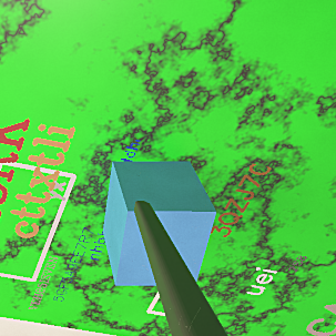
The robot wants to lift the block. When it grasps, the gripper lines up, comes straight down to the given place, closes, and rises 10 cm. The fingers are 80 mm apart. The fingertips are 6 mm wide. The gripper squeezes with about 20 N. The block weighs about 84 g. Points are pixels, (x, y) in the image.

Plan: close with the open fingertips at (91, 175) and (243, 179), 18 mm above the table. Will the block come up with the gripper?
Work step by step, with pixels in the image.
Way in: clear.
The fingers overlap it by 22 mm from their tips.
They only catch its edge, so the first finger pushes it aside.
Answer: No.
